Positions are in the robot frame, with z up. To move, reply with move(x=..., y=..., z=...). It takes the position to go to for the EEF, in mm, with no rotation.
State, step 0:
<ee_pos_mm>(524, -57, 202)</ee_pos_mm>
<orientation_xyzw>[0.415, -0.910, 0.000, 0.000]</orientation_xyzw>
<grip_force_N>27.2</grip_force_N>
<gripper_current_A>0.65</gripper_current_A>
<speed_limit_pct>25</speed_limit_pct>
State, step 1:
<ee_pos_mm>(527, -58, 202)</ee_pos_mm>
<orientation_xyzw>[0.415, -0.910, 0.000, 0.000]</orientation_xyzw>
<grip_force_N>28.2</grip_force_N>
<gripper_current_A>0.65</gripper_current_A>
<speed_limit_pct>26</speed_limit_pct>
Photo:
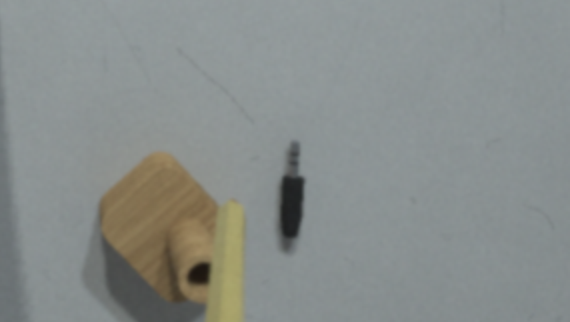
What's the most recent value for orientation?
[0.415, -0.910, 0.000, 0.000]
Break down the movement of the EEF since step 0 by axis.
(3, -1, 0)
